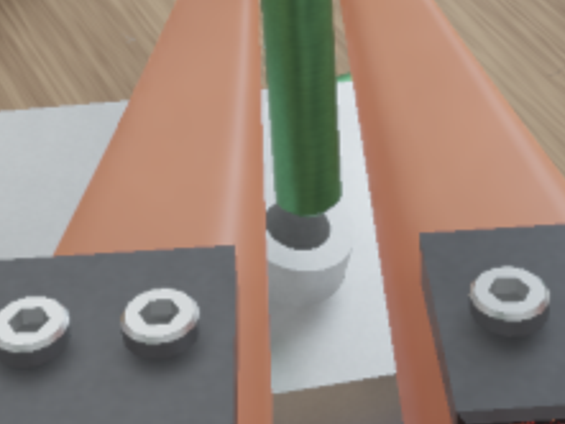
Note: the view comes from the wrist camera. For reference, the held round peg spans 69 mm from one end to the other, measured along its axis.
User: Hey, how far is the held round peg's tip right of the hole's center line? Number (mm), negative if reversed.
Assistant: 0.9
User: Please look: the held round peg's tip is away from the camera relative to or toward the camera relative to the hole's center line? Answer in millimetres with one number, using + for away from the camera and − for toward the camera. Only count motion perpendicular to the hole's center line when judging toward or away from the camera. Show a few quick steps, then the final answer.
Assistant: Tip at [309, 204], hole at [297, 224]
Gap along the axis ≈ 8.0 mm
Pushed straight in, it lands at [298, 245]
Its miss has a component of 20.1 px toward the camera
Scale that way ≈ 5.25 px/mm
Offset = 20.1 / 5.25 = 3.8 mm
Answer: -3.8
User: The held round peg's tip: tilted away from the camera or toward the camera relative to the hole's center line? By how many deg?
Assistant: 7 degrees toward
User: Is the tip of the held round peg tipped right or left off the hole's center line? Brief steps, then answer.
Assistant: Tip at [309, 204]
20 mm back along its center line: [301, 76]
If it were straight, that would be at [337, 93]
The difference has a component of 39.1 px left
At about 7.67 px/mm, that's 39.1 / 7.67 = 5.1 mm
Its back end leans asin(5.1 / 20) = 15° that way, so its tip points right
Answer: Right
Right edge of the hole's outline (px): [330, 233]
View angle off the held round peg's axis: 54 degrees
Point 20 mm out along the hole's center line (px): [323, 119]
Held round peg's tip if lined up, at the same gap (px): [307, 183]
